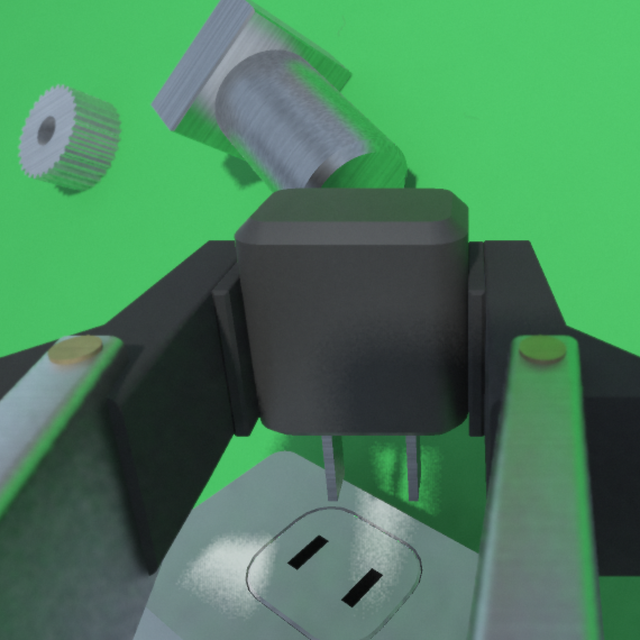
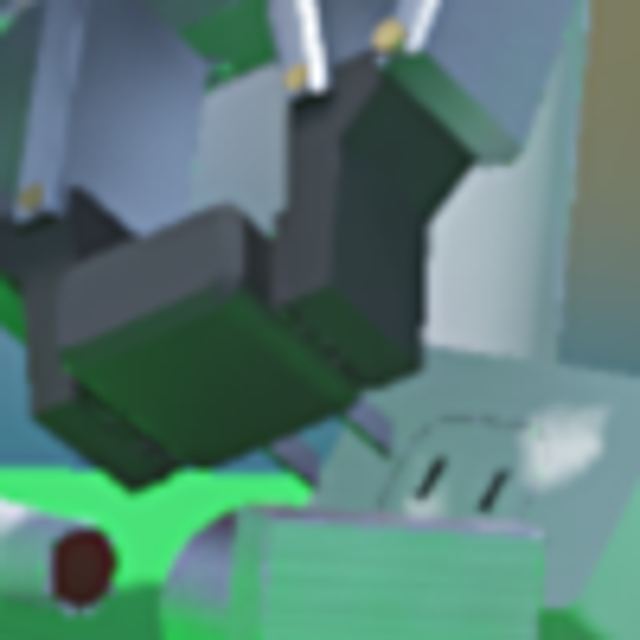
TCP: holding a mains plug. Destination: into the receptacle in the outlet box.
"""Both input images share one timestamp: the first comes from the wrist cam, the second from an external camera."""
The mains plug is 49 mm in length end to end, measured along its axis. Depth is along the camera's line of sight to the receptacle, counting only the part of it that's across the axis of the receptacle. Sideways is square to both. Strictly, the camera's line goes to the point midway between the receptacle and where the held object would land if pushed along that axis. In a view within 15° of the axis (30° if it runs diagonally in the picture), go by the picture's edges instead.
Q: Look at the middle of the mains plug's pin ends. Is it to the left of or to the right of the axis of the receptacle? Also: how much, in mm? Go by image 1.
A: Right, 8 mm
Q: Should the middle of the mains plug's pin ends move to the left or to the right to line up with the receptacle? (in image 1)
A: Left
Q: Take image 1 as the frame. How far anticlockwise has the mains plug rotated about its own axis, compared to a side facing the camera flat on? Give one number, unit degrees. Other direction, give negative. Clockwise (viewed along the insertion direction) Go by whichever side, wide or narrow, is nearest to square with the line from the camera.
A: -11
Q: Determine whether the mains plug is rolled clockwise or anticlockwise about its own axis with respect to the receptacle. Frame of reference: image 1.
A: Anticlockwise
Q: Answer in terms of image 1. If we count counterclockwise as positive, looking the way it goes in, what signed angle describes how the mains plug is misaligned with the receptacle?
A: 34°
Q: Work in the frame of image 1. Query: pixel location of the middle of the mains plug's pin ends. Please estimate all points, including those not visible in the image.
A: (376, 488)
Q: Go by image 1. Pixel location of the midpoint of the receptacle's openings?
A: (334, 569)
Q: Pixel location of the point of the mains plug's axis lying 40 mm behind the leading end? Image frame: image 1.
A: (360, 262)
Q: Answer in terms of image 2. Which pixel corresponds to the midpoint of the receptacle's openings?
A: (462, 485)
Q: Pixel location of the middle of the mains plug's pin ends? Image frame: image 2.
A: (354, 458)
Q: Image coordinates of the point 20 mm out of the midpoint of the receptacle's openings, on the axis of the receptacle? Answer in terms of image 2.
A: (380, 414)
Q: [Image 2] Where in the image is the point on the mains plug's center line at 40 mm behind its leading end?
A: (178, 310)
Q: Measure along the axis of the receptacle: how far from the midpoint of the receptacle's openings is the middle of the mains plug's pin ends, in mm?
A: 16 mm
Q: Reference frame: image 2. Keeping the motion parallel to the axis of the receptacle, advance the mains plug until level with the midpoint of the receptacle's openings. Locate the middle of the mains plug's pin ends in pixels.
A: (418, 512)
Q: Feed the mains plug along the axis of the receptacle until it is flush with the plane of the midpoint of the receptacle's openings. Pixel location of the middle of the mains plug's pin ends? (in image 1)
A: (380, 561)
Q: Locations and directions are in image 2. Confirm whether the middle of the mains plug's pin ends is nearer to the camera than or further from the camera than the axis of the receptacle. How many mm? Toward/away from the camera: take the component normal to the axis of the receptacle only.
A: Further, 3 mm
